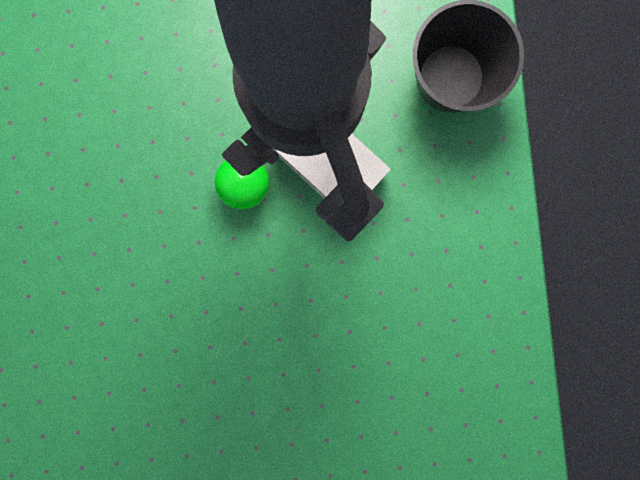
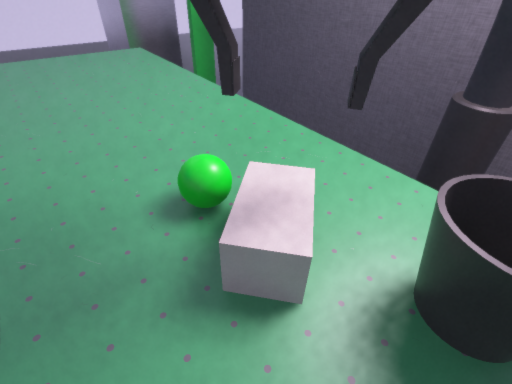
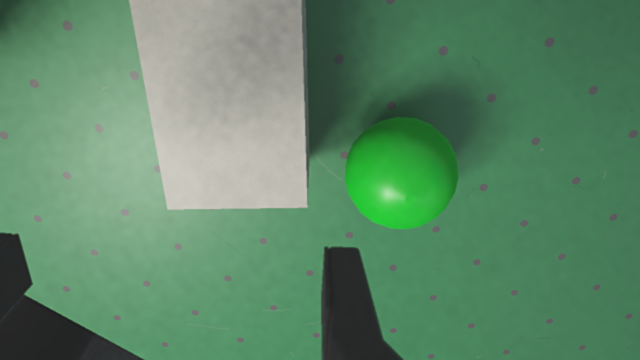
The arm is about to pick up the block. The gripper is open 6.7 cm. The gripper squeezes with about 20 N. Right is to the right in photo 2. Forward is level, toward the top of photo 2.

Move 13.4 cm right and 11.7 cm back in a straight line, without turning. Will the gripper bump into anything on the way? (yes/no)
no
